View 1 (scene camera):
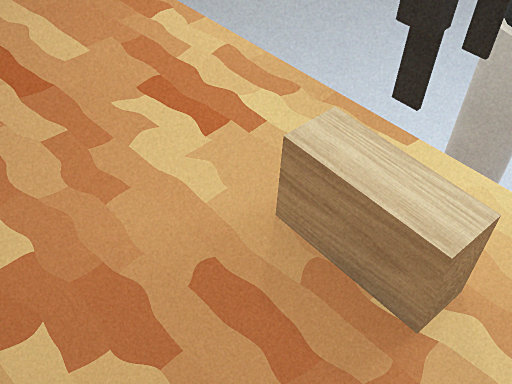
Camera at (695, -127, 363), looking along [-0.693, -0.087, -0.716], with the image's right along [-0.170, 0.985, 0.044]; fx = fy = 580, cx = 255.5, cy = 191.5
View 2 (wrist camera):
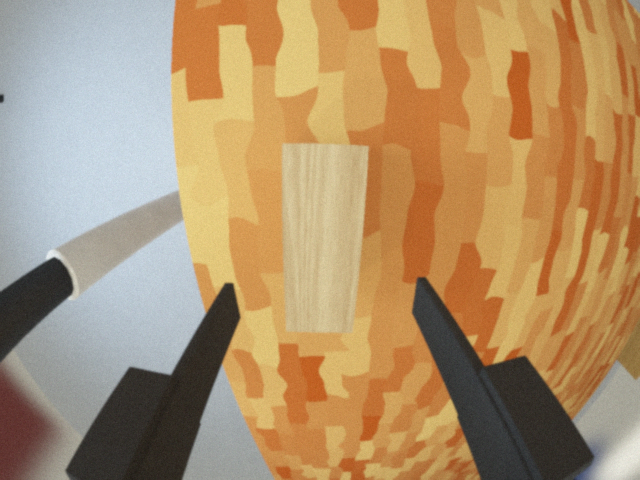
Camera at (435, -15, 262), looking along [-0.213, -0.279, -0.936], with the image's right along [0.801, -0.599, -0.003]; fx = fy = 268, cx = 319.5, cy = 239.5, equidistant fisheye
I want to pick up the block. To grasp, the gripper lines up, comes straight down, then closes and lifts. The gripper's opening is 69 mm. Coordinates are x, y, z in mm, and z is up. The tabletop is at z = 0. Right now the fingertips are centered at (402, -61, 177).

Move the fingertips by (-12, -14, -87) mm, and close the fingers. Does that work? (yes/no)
no

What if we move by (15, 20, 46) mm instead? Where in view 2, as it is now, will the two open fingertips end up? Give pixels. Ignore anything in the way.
(163, 319) and (491, 309)

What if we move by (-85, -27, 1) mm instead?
(177, 395) and (291, 407)
